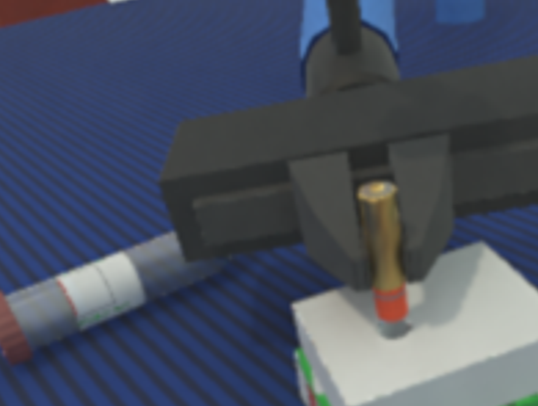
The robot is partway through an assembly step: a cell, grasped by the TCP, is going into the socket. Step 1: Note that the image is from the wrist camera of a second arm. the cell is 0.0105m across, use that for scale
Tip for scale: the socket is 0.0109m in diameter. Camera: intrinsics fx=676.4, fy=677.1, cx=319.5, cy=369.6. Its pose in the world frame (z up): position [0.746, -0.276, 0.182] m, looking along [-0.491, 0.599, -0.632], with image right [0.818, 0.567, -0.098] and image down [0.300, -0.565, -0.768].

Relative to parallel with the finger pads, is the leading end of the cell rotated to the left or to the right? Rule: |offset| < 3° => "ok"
ok
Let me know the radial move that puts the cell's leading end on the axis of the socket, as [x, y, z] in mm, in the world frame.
[-0.1, 0.1, 0.0]
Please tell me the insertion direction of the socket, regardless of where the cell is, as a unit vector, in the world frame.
[0.05, 0.06, -1.00]
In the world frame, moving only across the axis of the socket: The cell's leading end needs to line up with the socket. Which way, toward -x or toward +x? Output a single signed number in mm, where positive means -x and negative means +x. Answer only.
+0.1
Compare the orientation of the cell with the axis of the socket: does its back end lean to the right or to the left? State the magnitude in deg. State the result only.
0°
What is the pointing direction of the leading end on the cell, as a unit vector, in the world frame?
[0.05, 0.06, -1.00]
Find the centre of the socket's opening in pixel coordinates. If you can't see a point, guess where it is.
(394, 328)
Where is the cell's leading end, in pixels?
(392, 313)
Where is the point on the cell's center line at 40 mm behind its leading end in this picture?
(378, 202)
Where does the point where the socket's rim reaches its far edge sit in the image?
(393, 318)
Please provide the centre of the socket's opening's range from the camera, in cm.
22.7 cm
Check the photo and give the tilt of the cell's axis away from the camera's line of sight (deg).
54°
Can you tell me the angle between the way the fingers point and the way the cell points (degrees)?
90°
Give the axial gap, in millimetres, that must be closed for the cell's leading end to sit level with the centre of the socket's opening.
6.4 mm
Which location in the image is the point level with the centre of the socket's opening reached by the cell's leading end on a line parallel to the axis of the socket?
(394, 328)
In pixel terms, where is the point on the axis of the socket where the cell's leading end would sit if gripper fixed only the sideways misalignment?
(392, 313)
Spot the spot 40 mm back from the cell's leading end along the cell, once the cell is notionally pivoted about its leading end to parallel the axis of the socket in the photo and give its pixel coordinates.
(378, 202)
